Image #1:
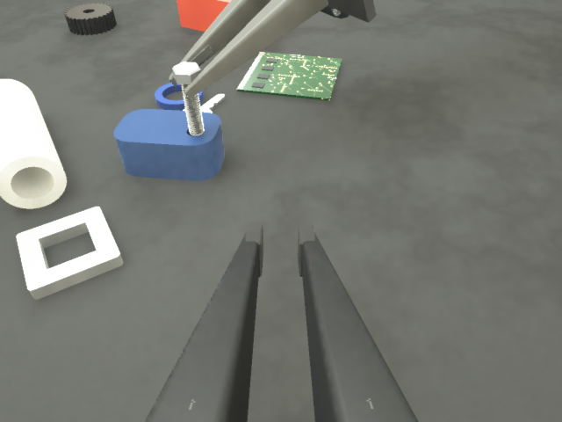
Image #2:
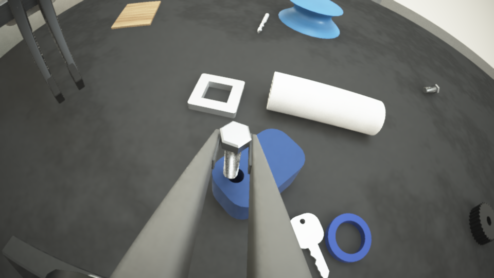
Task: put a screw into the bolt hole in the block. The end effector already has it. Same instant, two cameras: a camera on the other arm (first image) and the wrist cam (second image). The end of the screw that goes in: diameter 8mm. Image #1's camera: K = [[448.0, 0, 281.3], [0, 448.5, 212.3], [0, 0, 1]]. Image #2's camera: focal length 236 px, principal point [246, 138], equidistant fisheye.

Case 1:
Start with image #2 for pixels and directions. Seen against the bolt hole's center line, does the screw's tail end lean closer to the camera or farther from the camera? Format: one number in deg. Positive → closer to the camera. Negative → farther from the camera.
0
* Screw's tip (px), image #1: [196, 132]
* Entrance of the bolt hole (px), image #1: [195, 131]
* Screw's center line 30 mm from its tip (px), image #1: [188, 80]
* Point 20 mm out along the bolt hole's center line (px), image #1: [189, 97]
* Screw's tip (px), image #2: [230, 172]
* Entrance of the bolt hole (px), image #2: [235, 175]
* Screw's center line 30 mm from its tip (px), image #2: [234, 141]
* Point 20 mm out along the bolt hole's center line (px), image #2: [239, 156]
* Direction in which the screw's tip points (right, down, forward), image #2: [-0.12, 0.58, 0.81]
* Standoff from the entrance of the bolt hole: 1.2 mm
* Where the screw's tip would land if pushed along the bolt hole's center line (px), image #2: [230, 173]
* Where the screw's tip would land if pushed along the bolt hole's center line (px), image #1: [197, 134]

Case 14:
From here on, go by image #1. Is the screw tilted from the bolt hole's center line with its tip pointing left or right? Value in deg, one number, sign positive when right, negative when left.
0
